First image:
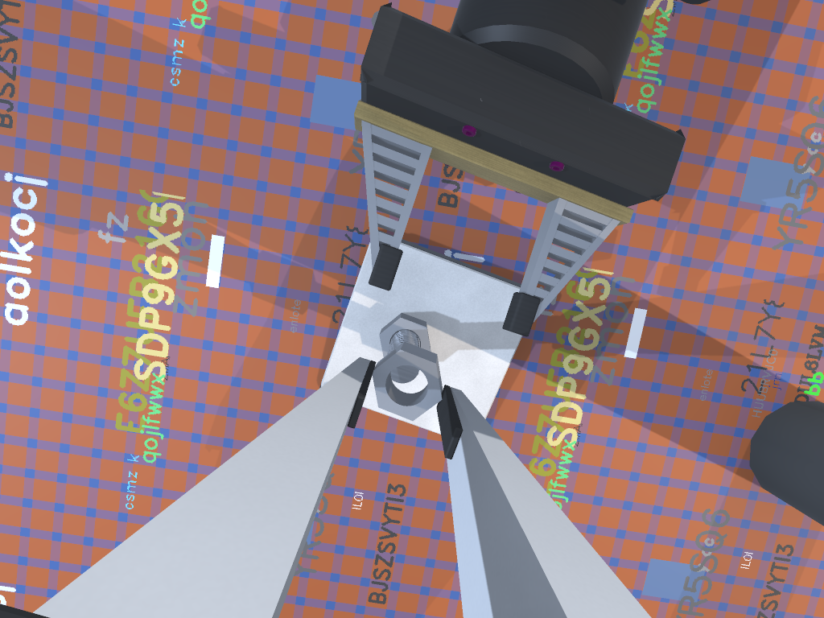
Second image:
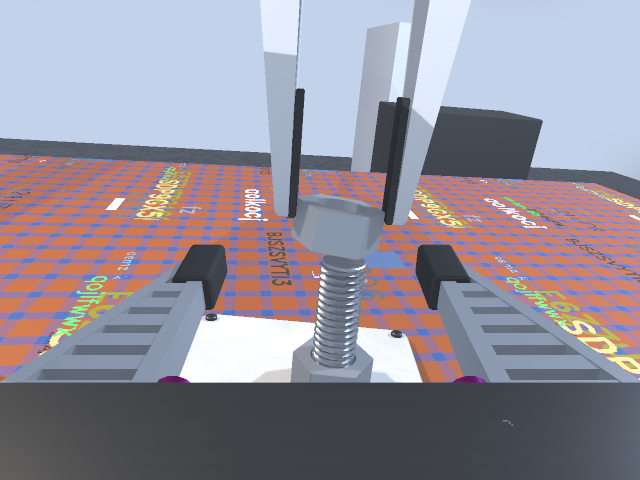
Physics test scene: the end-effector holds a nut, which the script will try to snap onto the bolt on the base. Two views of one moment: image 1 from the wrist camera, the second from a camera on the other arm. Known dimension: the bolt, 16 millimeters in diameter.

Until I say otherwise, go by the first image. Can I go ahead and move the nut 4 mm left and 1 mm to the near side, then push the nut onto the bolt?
Not yet. Tilt the nut's back end 5 degrees right, pivoting on its leading end. Then make that move, and guide it straight on.

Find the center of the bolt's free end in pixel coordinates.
(402, 367)

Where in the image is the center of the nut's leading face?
(410, 374)

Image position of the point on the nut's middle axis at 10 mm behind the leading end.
(407, 382)

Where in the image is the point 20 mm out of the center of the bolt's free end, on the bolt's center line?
(400, 384)

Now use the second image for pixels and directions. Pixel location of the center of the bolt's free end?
(343, 260)

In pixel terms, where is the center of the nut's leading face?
(334, 243)

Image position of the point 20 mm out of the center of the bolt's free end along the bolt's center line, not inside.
(350, 203)

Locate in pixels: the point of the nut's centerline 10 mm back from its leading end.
(339, 215)

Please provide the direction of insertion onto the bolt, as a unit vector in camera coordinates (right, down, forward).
[-0.09, 0.95, 0.29]

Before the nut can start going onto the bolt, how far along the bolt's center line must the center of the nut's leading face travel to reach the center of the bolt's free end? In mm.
6 mm

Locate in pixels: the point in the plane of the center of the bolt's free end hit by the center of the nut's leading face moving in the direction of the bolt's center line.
(332, 259)

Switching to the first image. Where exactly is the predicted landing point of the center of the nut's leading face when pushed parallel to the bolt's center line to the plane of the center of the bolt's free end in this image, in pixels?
(410, 370)
